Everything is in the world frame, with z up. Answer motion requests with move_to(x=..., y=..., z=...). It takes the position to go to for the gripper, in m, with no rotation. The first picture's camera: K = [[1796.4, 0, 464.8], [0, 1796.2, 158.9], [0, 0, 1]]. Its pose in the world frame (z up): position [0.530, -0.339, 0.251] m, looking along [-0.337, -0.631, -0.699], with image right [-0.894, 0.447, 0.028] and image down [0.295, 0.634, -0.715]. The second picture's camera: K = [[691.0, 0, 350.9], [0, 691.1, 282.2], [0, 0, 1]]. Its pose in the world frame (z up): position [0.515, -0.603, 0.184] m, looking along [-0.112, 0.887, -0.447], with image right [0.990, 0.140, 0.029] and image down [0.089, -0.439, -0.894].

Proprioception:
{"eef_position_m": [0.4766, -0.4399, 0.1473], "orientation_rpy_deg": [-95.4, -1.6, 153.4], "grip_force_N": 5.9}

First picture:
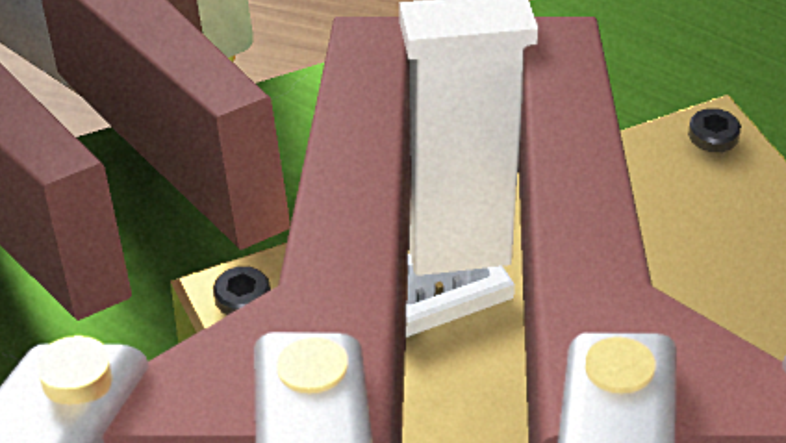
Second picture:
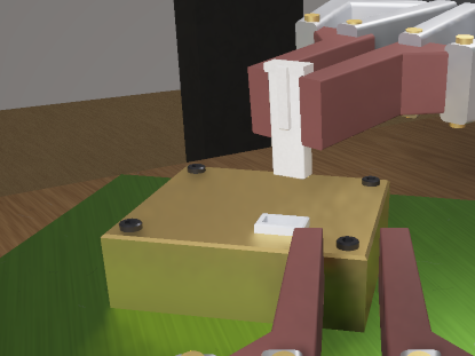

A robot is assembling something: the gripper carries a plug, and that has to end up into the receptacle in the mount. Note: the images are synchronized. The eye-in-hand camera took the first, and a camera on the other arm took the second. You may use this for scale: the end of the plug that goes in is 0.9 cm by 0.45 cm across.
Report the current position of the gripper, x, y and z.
[0.4766, -0.4399, 0.1473]
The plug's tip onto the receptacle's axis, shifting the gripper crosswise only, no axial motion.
move_to(x=0.4752, y=-0.4465, z=0.1473)
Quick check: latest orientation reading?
[-95.4, -1.6, 153.4]
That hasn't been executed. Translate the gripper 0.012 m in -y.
move_to(x=0.4766, y=-0.4519, z=0.1473)
